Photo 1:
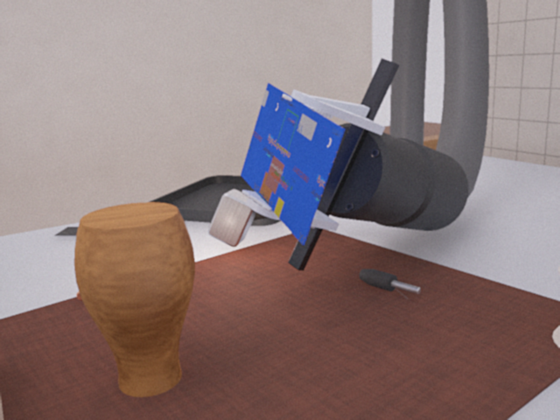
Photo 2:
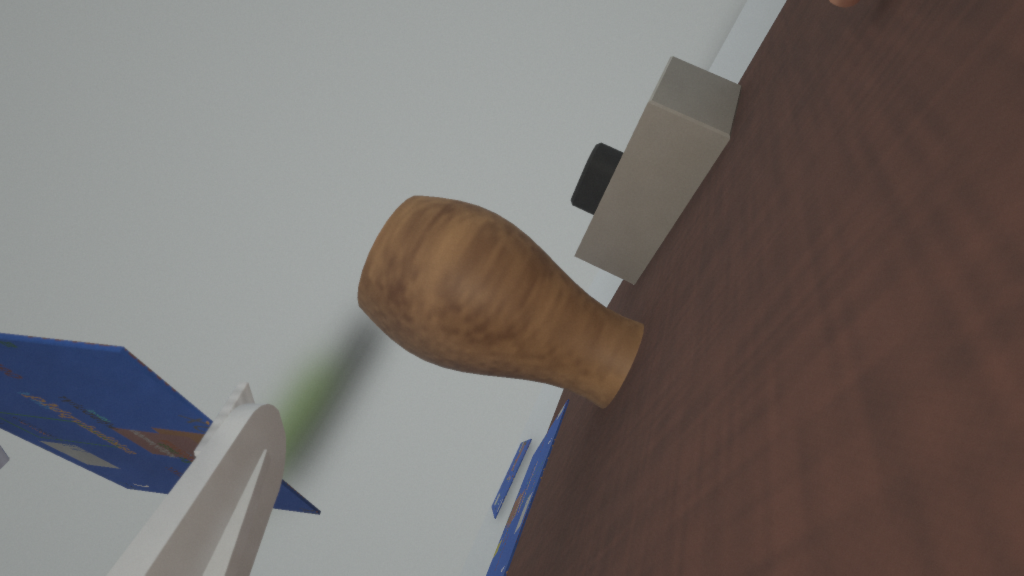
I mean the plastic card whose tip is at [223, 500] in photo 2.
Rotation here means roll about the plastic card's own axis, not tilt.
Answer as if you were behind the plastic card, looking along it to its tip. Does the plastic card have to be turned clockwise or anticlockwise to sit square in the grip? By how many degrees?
anticlockwise, 7 deg
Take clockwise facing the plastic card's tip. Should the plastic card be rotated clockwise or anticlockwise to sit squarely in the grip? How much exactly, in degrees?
clockwise, 7 deg
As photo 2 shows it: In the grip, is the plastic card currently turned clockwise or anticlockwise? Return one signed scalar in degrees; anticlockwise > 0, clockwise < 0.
-7
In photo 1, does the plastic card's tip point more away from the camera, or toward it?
toward
